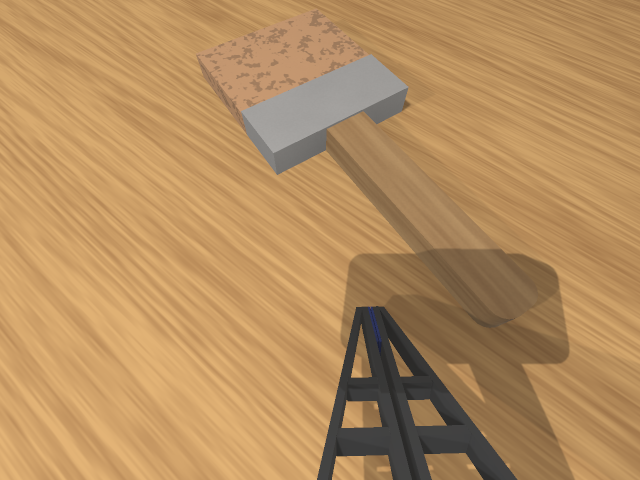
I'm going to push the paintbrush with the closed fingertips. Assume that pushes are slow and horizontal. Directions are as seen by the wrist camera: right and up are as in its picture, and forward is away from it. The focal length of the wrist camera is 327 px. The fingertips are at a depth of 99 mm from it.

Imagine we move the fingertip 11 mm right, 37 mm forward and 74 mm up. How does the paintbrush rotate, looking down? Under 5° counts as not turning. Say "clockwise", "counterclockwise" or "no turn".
counterclockwise

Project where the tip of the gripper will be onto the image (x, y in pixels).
[382, 116]

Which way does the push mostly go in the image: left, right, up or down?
up

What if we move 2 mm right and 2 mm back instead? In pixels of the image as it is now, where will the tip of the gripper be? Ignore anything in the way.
[375, 314]

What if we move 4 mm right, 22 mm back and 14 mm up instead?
[398, 275]
